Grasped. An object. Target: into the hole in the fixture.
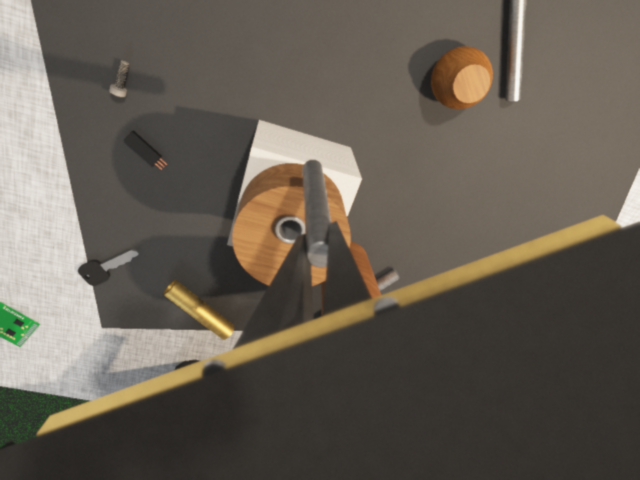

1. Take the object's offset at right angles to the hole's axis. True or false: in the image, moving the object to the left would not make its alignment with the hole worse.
True
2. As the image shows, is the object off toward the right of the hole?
Yes
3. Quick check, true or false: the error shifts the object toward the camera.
True
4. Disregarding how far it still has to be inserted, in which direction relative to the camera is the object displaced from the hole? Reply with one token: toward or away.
toward
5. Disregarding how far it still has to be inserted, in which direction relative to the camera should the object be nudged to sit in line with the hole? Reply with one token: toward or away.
away
